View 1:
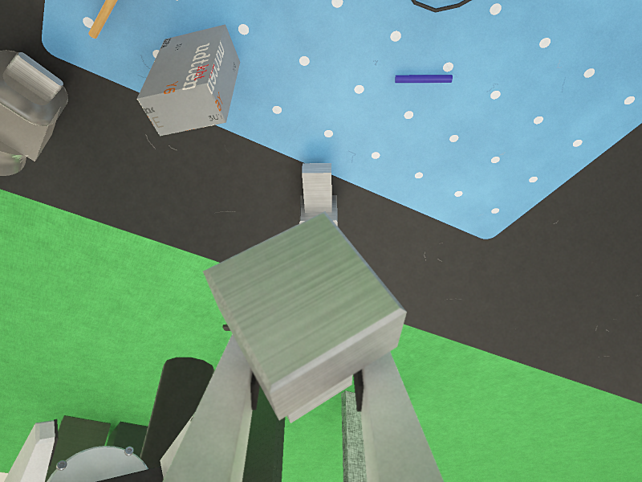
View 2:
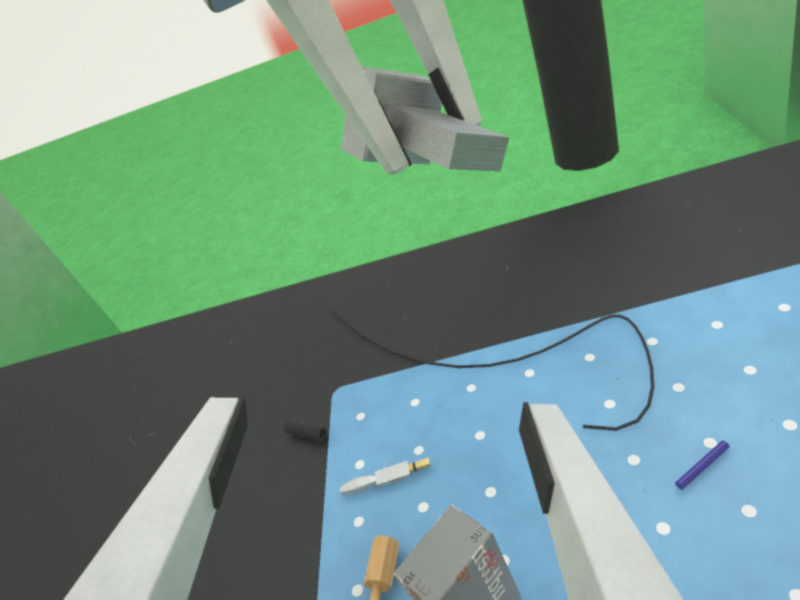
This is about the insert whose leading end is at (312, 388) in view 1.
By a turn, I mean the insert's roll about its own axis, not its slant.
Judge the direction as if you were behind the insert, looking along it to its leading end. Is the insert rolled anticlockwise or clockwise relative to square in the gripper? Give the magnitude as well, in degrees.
anticlockwise, 32 degrees

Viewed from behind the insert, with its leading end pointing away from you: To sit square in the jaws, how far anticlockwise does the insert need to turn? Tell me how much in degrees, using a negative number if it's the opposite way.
-32

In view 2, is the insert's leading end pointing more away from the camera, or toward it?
toward

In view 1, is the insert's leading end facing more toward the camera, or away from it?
away
